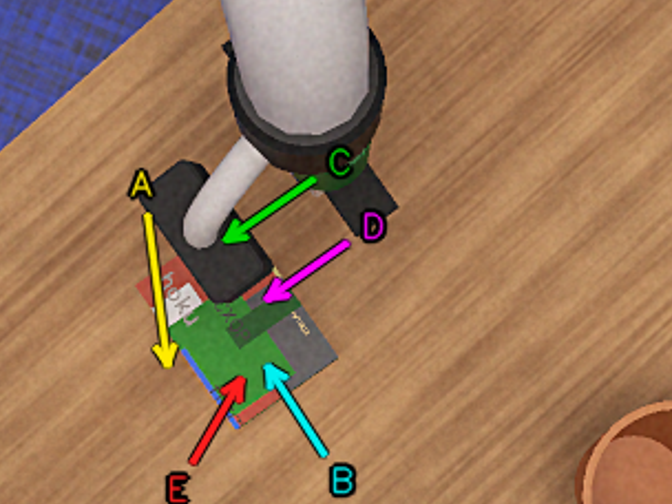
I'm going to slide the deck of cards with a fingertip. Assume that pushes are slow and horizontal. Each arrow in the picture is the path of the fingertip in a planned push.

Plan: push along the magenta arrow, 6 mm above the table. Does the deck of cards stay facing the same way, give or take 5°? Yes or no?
Yes
